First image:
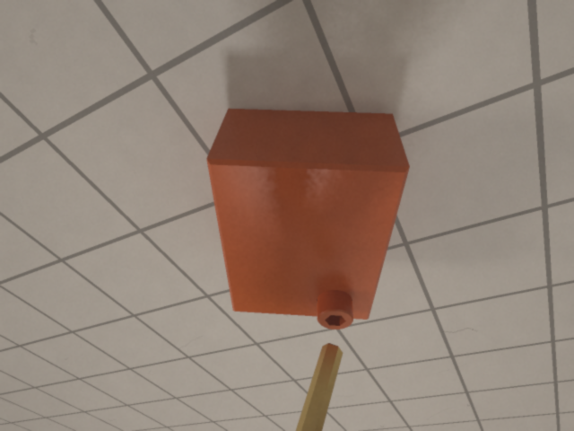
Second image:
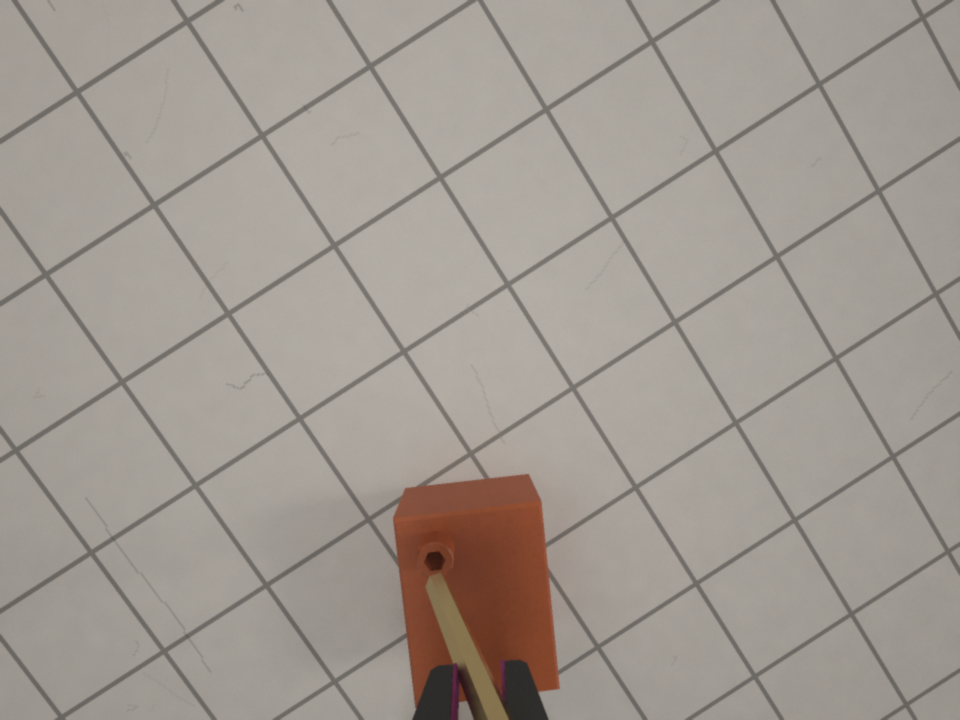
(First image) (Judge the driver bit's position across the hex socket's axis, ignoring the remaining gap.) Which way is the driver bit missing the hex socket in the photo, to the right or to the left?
It's missing it to the left.
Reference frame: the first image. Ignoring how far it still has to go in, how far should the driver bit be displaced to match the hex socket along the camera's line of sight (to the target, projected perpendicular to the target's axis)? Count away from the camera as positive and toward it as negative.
+1.0 mm
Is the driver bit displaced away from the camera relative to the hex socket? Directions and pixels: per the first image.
No
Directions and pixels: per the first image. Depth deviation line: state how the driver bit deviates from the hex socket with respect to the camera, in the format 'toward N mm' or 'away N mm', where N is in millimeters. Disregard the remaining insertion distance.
toward 1.0 mm
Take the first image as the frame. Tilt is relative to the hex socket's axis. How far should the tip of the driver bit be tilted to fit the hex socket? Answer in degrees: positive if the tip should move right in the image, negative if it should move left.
-17°
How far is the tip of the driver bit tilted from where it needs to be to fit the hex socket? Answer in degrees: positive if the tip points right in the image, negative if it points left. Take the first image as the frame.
+17°
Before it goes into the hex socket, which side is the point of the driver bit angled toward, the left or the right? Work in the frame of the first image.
It's angled toward the right.
